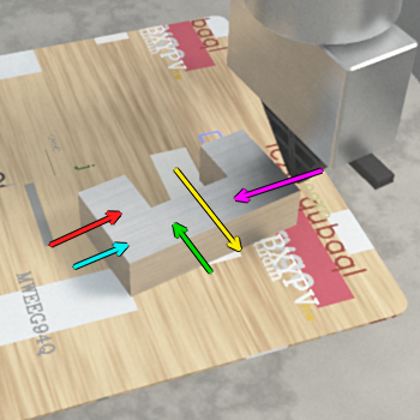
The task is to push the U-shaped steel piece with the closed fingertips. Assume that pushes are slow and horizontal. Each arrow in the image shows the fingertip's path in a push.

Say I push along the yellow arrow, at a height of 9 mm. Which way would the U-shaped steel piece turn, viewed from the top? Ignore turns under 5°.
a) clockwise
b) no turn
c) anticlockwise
a
